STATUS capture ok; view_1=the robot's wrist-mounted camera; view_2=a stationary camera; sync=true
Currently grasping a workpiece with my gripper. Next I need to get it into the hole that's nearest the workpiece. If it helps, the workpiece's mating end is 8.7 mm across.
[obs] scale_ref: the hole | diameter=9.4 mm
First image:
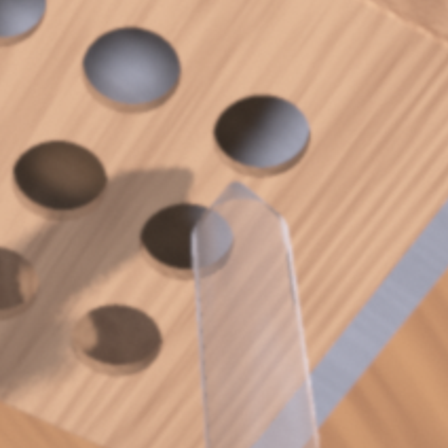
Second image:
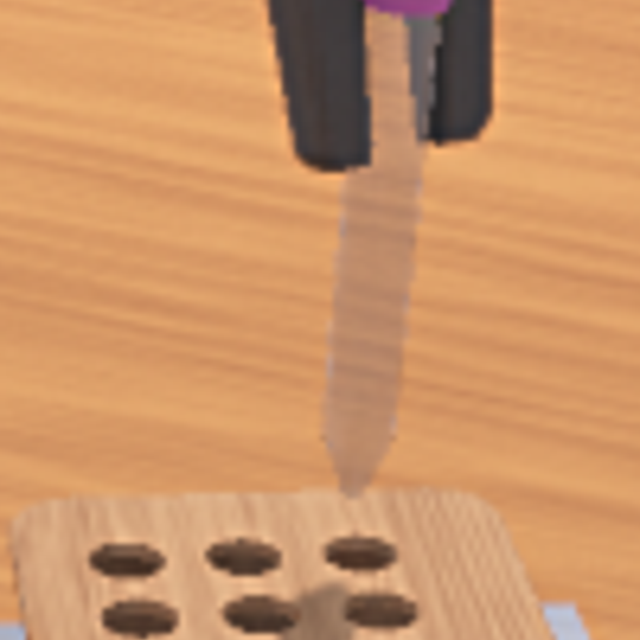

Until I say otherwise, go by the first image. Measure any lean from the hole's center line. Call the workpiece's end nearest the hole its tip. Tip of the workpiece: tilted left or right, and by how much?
Left by 2°

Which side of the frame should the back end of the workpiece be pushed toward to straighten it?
Left

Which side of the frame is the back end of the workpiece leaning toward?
Right

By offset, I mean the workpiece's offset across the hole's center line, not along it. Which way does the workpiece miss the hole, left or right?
left
